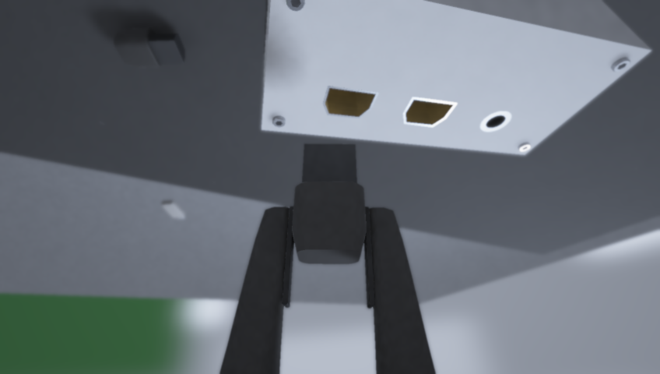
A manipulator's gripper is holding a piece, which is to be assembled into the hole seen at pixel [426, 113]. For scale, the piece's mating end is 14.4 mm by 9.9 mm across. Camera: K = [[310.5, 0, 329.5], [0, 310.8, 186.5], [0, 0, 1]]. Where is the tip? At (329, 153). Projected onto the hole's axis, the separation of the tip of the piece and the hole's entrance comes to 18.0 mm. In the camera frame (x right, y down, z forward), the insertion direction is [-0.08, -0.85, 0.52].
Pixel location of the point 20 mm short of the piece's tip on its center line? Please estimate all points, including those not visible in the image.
(329, 215)

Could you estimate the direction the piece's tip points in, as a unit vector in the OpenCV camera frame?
[0.01, -0.87, 0.49]

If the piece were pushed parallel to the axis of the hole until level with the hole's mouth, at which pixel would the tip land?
(325, 109)

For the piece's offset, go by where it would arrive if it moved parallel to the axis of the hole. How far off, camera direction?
14.1 mm too close to the camera.

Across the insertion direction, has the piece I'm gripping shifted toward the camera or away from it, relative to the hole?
It has shifted toward the camera.

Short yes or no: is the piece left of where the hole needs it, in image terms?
Yes

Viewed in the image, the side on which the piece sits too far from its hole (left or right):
Left

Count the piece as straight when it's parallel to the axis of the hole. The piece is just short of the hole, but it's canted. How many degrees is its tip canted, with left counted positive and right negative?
-5°

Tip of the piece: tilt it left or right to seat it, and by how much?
Left by 5°

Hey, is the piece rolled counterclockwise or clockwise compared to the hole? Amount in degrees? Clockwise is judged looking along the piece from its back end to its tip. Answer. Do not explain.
13 degrees counterclockwise

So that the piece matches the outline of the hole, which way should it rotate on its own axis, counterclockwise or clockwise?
clockwise
